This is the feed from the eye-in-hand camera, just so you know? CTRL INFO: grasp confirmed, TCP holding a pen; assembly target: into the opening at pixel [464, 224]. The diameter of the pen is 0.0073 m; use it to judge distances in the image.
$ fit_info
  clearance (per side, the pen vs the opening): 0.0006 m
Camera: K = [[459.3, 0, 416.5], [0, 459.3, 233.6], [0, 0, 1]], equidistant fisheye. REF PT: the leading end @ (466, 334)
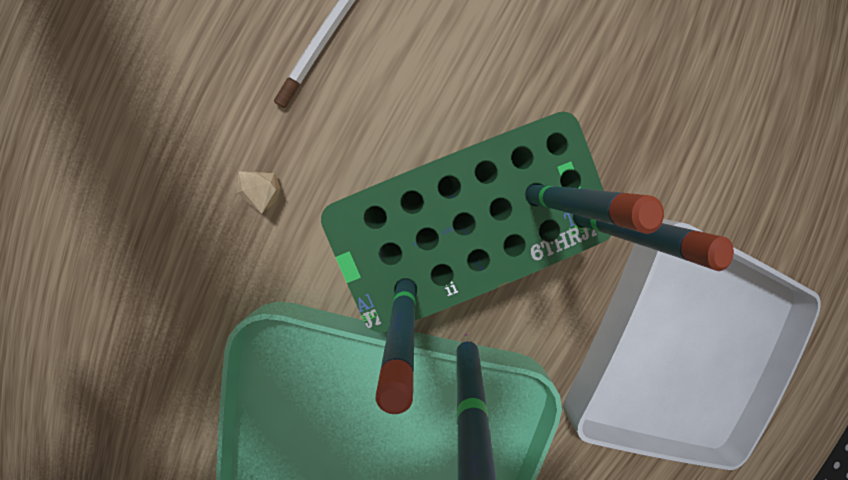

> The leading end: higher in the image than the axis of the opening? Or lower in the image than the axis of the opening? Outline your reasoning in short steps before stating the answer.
Leading end at (466, 334), opening at (464, 224)
Gap along the axis ≈ 9.6 mm
Pushed straight in, it lands at (463, 326)
Its miss has a component of 102.2 px down in the image
Scale that way ≈ 2.64 px/mm
Offset = 102.2 / 2.64 = 38.7 mm
=> Lower
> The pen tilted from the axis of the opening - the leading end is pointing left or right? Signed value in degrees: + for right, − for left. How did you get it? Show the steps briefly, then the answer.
Leading end at (466, 334)
50 mm back along its center line: (471, 398)
If it were straight, that would be at (485, 398)
The difference has a component of 13.9 px left
At about 3.85 px/mm, that's 13.9 / 3.85 = 3.6 mm
Its rear end leans asin(3.6 / 50) = 4° that way, so its leading end points right
=> 4
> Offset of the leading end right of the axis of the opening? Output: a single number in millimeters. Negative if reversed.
0.5
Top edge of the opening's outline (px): (464, 212)
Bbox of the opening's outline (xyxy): [452, 212, 475, 235]
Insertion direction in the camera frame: [0.00, -0.13, 0.99]
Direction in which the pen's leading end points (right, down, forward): [0.07, -0.12, 0.99]
